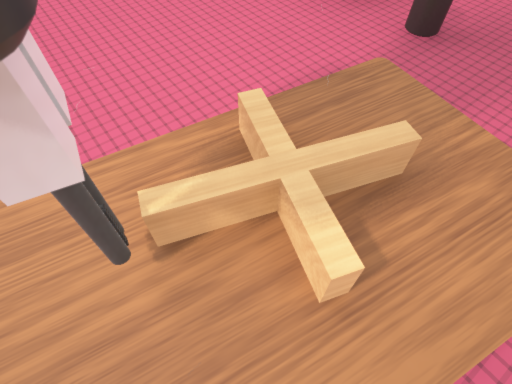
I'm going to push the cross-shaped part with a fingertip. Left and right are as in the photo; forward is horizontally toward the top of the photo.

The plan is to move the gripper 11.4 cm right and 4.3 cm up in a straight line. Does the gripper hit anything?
Yes.
